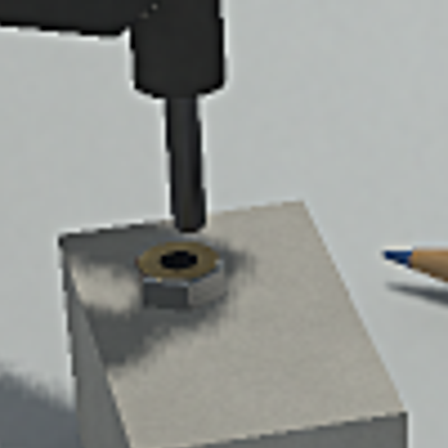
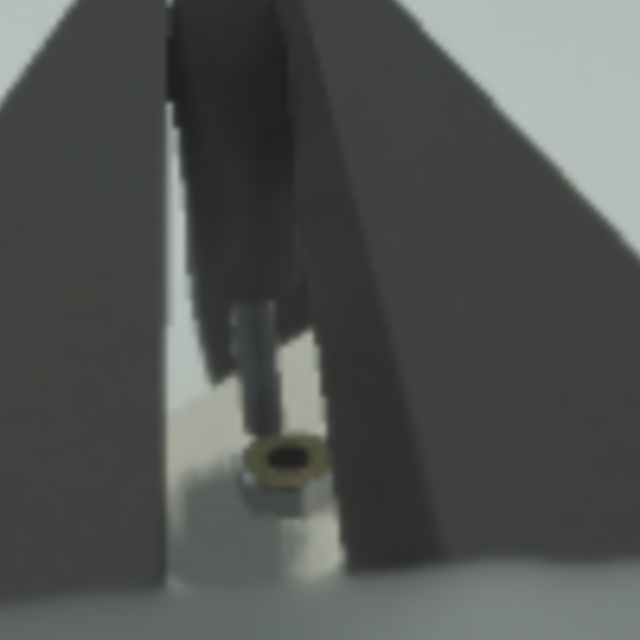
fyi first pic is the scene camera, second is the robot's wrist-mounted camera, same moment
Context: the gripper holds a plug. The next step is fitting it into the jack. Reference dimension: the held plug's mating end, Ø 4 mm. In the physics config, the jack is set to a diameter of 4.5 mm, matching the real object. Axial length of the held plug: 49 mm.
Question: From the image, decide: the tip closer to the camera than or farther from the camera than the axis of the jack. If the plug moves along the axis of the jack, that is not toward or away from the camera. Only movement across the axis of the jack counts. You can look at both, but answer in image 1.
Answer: Farther

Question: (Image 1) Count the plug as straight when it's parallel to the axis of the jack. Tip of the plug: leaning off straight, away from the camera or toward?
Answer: Toward

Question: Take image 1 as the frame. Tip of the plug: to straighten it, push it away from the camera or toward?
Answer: Away

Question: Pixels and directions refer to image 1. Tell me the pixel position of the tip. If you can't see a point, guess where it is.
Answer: [189, 228]

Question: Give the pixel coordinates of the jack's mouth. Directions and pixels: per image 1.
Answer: [178, 260]

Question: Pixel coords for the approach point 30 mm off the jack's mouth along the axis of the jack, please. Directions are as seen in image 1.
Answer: [159, 20]

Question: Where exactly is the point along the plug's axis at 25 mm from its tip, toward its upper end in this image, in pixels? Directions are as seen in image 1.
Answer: [176, 22]

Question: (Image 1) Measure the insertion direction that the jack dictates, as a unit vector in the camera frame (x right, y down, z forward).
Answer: [0.01, 0.83, 0.55]

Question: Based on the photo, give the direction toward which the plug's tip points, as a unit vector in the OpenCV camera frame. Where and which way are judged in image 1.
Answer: [0.01, 0.87, 0.50]

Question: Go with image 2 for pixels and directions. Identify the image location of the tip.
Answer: [264, 430]

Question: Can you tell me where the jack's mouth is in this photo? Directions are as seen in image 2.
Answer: [288, 458]

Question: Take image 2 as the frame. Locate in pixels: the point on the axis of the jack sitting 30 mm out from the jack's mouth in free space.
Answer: [281, 186]

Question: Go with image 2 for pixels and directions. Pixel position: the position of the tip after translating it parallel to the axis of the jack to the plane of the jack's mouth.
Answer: [265, 457]

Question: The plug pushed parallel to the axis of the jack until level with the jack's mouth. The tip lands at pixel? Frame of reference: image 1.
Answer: [191, 253]
